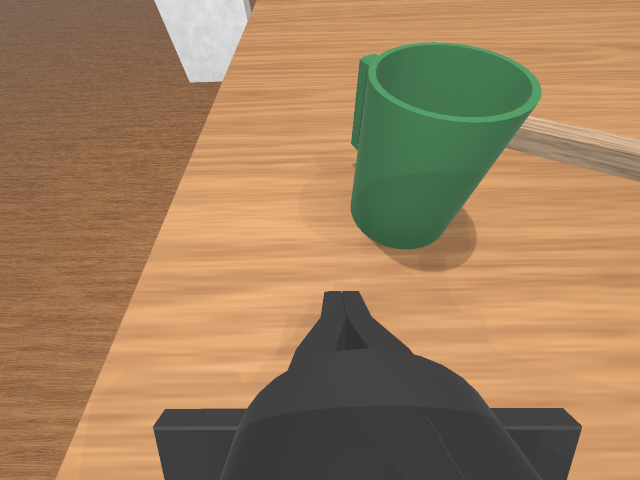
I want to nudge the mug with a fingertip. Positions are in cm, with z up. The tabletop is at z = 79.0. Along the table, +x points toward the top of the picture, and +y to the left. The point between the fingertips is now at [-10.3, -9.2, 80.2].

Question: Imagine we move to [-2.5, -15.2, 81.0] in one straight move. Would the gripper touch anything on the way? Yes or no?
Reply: Yes

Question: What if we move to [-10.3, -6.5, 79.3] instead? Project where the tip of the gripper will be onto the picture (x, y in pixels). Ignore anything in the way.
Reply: [297, 312]

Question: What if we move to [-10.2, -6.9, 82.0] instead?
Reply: [299, 295]
